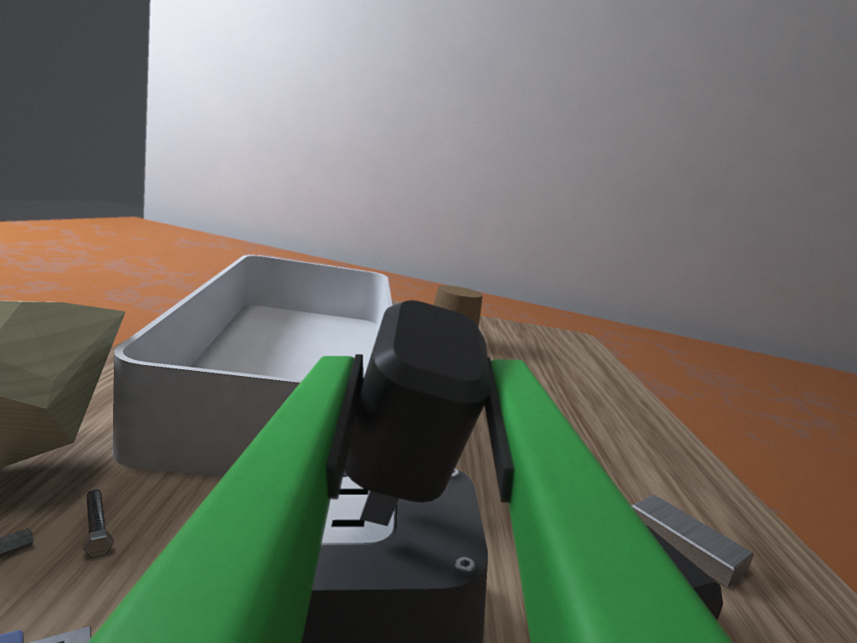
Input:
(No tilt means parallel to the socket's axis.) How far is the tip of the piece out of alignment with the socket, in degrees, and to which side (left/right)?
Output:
15 degrees, left
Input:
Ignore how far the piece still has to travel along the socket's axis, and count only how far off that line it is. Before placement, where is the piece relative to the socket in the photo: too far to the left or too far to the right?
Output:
It's too far to the right.
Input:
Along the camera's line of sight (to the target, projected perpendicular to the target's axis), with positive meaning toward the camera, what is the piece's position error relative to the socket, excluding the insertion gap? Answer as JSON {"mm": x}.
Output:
{"mm": 6.3}
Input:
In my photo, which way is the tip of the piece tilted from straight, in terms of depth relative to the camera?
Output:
Away from the camera
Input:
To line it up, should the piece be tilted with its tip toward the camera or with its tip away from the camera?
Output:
Tilt it 16° with its tip toward the camera.
